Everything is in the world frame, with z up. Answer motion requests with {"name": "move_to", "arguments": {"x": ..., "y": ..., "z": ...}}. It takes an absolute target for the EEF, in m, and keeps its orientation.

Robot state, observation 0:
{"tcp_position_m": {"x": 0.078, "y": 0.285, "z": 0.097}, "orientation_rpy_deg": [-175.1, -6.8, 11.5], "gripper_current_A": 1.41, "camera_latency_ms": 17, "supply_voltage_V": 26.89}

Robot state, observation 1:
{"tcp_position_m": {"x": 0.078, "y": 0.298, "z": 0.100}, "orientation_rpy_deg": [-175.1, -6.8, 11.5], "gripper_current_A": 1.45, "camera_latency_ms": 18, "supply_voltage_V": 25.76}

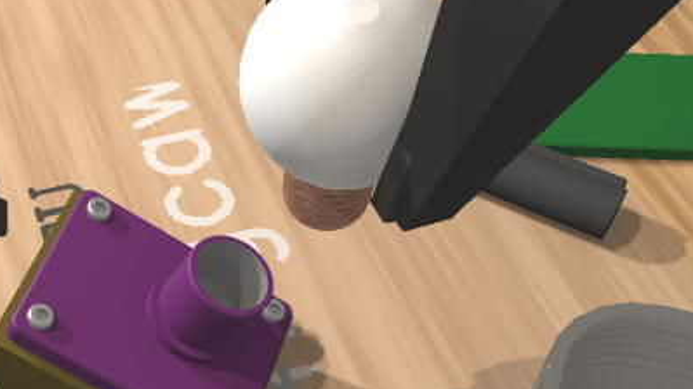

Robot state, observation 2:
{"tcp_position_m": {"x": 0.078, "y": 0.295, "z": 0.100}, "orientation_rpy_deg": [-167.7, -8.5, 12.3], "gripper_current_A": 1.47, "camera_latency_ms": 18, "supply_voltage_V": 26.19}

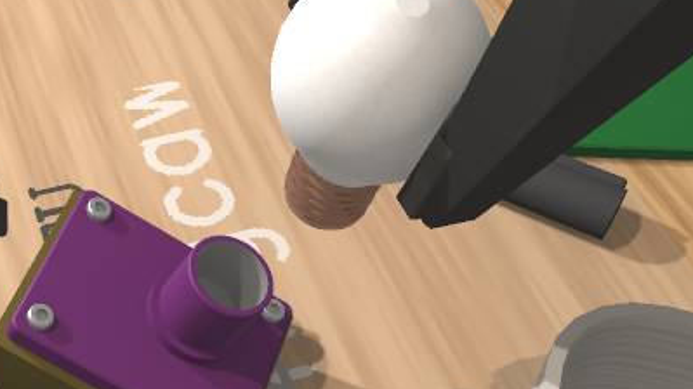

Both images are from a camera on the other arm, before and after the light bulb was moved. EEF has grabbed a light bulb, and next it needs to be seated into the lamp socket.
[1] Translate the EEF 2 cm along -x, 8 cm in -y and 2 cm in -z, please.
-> {"name": "move_to", "arguments": {"x": 0.058, "y": 0.215, "z": 0.080}}
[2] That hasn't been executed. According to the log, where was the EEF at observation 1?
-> {"x": 0.078, "y": 0.298, "z": 0.100}
